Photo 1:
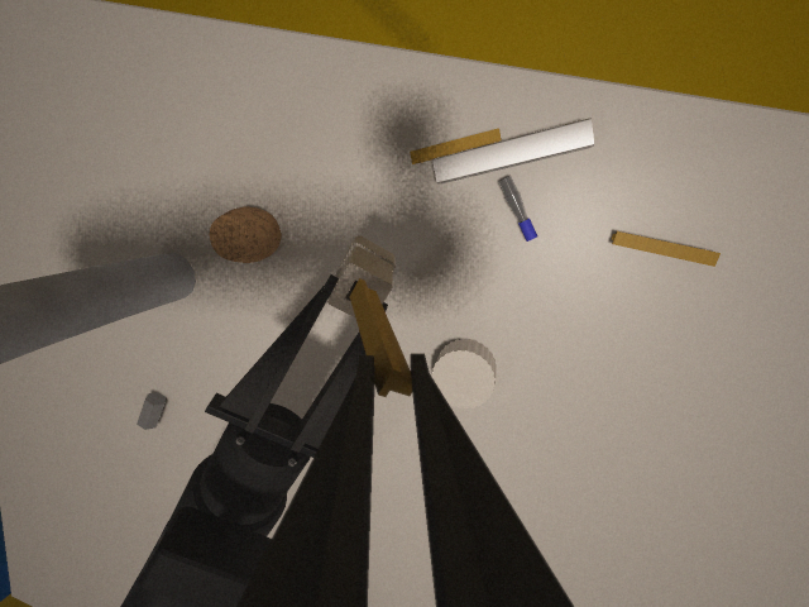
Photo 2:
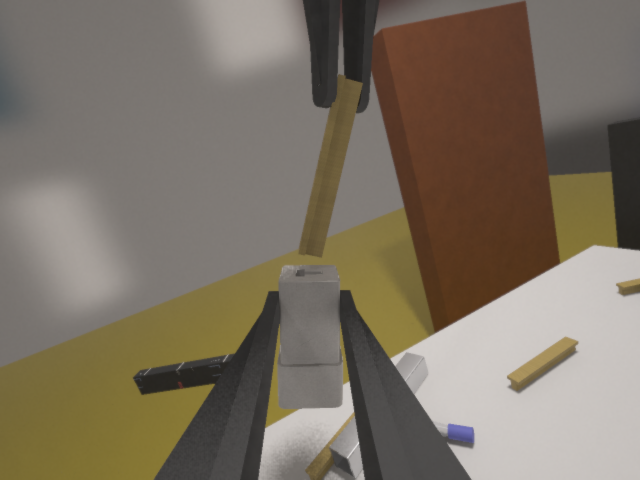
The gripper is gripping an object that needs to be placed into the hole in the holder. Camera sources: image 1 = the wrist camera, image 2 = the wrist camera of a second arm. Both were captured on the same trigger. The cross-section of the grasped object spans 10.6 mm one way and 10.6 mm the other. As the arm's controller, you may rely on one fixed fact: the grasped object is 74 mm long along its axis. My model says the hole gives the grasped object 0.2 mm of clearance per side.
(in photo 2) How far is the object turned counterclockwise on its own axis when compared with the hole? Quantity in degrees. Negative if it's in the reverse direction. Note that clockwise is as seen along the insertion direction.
2
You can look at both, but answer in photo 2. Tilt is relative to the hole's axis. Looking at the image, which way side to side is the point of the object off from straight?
Left
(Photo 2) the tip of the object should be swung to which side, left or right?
right
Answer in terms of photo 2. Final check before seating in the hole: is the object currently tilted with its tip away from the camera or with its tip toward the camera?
It is tilted with its tip 2° toward the camera.
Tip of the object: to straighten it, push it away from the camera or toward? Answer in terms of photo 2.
Away
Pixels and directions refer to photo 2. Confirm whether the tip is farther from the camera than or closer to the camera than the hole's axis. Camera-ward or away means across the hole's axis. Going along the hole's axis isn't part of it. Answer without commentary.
farther
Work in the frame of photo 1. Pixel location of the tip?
(364, 291)
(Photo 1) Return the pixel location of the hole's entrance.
(359, 294)
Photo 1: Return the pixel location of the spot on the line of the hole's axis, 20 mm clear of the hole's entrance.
(356, 309)
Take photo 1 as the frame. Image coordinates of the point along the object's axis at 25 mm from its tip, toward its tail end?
(373, 315)
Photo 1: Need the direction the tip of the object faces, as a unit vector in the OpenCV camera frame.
[-0.24, -0.44, 0.87]
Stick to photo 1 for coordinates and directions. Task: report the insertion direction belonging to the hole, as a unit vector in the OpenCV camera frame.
[-0.03, -0.37, 0.93]
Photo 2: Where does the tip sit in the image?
(309, 254)
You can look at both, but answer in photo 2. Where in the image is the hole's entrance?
(309, 272)
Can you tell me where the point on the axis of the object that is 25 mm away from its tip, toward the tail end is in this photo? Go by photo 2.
(322, 199)
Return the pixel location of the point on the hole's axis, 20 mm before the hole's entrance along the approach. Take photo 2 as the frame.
(308, 226)
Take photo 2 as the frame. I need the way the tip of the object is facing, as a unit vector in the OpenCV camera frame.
[-0.22, 0.96, 0.15]
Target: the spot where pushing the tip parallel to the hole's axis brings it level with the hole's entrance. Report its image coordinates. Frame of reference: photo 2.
(310, 269)
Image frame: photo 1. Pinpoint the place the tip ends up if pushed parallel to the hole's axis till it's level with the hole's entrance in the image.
(365, 286)
